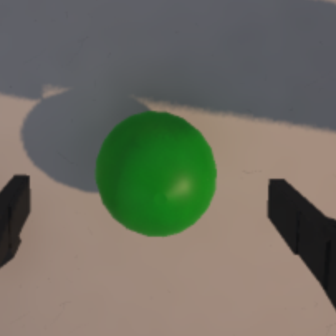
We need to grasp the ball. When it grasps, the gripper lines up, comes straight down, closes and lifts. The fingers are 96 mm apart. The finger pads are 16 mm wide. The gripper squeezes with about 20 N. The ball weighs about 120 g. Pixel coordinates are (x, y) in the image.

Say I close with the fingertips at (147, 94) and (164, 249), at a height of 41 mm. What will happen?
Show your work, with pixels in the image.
Way in: clear.
The fingers overlap it by 31 mm from their tips.
Width at the pads: 71 mm
Once gripped, the pads press on it about 10° from head-on.
Weight: about 120 g
Center of mass: (155, 171), 0 mm horizontally from the middle of where it's gripped
The pads can hold that.
Answer: It's held firmly, and lifts cleanly.
